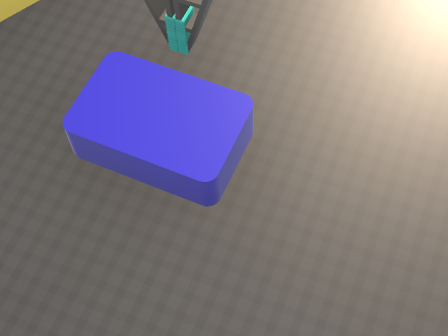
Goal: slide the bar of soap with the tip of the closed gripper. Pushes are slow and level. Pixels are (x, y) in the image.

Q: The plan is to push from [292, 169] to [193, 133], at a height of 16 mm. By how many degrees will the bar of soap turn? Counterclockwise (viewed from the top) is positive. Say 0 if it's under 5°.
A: 0
